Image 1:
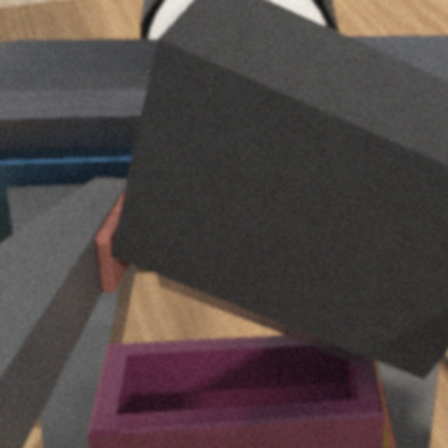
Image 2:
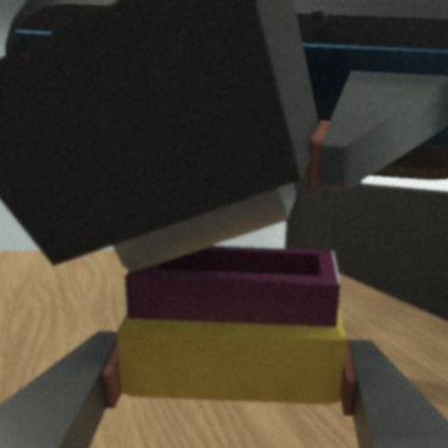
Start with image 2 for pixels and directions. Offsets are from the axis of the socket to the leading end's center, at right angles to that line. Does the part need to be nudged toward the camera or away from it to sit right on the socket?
Away from it

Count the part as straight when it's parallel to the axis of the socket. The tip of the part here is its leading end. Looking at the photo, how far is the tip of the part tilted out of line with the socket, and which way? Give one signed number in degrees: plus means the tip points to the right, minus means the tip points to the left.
23°

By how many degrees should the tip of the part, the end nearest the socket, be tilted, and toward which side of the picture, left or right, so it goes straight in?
23° to the left

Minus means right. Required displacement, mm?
-4 mm
